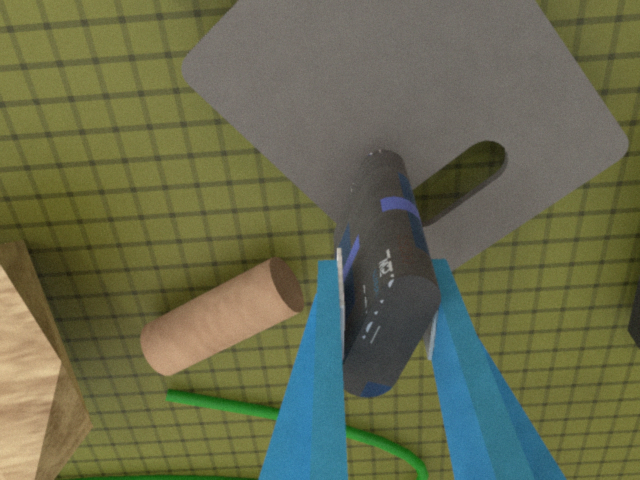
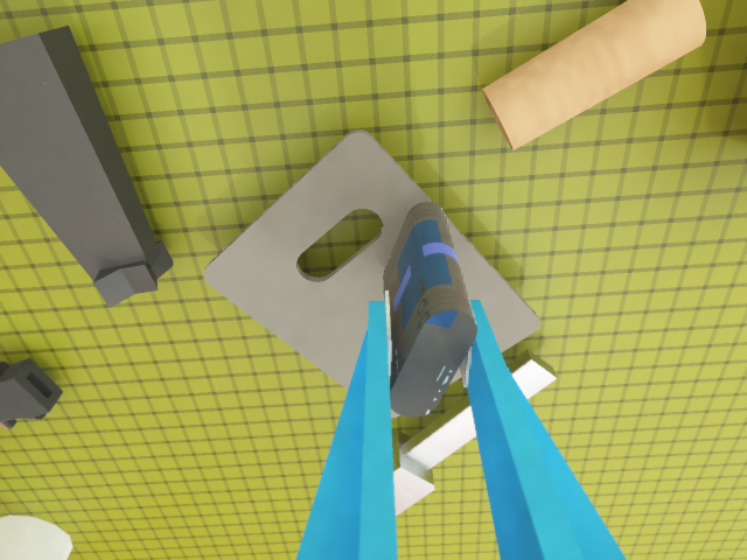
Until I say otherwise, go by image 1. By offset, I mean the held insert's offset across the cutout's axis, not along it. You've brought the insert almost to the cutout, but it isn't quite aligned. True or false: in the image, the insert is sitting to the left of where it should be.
True
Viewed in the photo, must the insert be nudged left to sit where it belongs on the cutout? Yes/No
No
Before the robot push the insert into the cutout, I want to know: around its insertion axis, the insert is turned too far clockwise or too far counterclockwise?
Too far counterclockwise
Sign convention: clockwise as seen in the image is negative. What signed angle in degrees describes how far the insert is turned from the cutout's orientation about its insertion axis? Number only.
29
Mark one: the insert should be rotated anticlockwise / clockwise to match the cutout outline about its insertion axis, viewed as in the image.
clockwise
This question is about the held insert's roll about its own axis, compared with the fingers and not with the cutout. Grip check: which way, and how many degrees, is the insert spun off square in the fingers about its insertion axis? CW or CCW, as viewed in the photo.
CW 19°
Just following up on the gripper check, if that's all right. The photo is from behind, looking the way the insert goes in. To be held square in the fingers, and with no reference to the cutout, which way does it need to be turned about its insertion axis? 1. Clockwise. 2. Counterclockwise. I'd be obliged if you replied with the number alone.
2
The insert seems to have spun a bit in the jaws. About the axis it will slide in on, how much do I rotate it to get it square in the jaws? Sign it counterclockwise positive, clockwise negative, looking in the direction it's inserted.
19°
